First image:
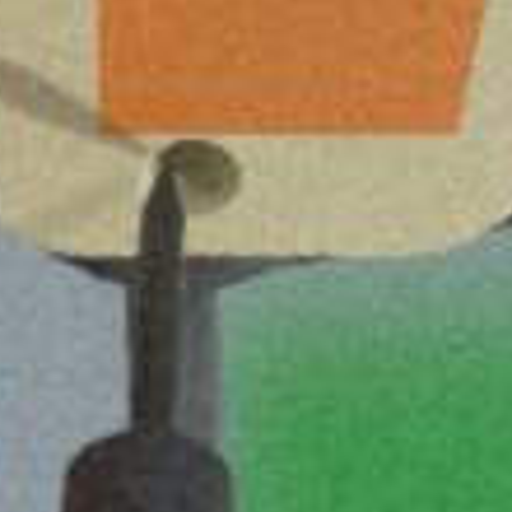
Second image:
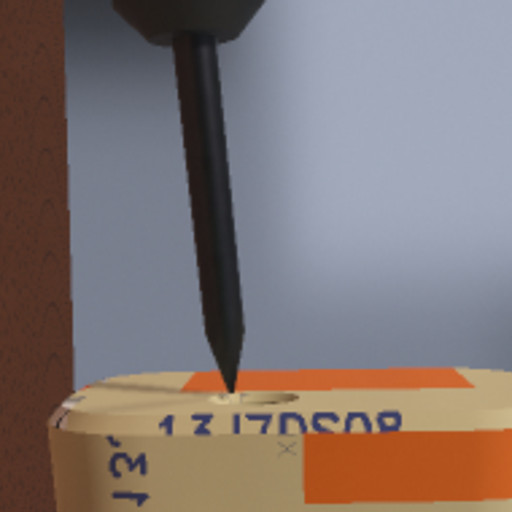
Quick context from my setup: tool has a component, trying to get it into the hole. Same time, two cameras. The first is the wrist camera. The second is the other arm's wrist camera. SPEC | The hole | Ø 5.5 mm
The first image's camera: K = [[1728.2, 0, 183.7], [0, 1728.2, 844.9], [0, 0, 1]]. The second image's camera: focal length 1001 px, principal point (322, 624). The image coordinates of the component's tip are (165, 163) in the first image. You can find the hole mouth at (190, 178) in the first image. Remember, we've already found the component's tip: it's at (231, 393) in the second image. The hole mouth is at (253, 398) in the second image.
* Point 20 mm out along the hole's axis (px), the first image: (201, 426)
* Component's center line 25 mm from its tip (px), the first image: (149, 481)
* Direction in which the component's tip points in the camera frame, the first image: [0.03, -0.91, 0.41]
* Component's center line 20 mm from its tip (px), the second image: (199, 93)
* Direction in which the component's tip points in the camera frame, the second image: [0.08, 0.93, 0.36]
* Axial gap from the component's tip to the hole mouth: 0.0 cm
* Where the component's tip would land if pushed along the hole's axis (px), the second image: (231, 395)
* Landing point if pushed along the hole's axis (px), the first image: (165, 161)
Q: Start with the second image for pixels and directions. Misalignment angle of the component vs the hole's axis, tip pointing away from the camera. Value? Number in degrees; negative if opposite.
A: 0
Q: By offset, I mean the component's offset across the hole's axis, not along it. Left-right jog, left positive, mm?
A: -2 mm
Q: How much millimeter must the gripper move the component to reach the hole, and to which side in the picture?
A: 2 mm to the right
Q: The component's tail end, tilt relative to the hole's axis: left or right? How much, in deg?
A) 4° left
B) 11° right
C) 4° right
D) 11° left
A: A
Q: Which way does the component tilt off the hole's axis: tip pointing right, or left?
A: Right
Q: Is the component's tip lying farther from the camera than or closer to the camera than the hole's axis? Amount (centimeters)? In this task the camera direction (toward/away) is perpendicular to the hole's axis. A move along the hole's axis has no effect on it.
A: Farther, 0.2 cm
